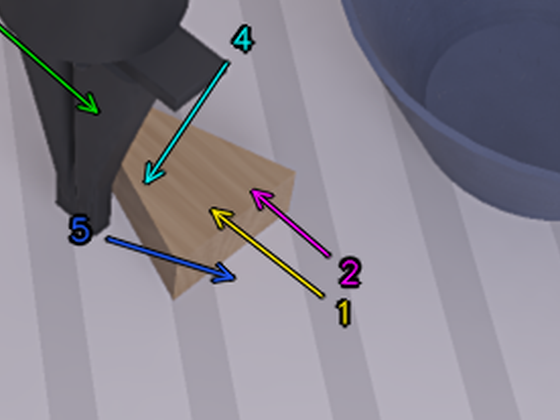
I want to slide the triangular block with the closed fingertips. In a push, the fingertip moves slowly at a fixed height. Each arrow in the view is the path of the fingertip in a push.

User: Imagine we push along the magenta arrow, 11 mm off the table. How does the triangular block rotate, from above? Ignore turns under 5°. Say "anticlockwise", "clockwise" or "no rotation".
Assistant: anticlockwise
